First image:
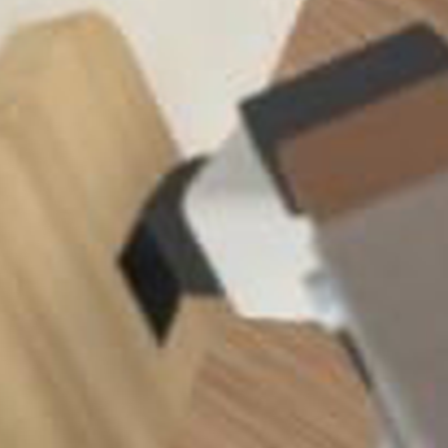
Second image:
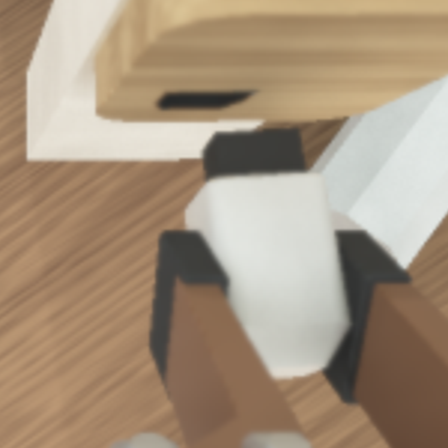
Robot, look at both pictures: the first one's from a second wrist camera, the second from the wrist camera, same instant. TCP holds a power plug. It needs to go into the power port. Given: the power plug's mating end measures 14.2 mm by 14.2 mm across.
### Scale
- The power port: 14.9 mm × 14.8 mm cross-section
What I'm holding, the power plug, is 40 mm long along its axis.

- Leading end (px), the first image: (187, 218)
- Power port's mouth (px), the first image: (155, 269)
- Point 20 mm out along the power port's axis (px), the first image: (298, 253)
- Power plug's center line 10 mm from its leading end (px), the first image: (252, 216)
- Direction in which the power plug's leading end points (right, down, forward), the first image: [-0.65, 0.09, 0.76]
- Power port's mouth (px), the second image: (200, 100)
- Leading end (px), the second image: (244, 144)
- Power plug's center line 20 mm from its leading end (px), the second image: (260, 256)
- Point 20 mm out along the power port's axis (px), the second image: (203, 215)
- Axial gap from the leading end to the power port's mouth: 8 mm
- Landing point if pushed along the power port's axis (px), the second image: (242, 100)
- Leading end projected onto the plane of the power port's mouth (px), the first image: (134, 225)
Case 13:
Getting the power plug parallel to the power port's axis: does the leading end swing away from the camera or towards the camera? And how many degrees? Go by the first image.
11° towards
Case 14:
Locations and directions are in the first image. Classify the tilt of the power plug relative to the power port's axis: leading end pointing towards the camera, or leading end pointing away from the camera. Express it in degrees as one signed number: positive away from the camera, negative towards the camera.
11
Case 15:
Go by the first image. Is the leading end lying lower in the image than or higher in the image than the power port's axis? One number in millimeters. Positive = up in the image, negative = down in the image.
6
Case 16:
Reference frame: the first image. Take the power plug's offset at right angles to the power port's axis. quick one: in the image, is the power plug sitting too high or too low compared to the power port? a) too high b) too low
a
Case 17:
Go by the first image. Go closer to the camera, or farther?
Farther.
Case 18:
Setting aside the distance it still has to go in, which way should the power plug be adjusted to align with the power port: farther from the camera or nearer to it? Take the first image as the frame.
Farther
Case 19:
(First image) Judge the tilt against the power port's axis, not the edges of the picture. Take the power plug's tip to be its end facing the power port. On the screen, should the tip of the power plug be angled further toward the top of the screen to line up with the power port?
No
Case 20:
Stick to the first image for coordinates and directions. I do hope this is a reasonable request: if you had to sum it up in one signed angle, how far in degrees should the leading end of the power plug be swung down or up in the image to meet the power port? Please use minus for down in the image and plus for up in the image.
-5°
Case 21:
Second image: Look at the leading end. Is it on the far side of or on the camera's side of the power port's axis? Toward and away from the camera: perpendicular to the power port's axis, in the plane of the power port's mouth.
Far side
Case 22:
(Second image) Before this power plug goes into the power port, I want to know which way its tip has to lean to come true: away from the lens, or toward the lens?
Toward the lens
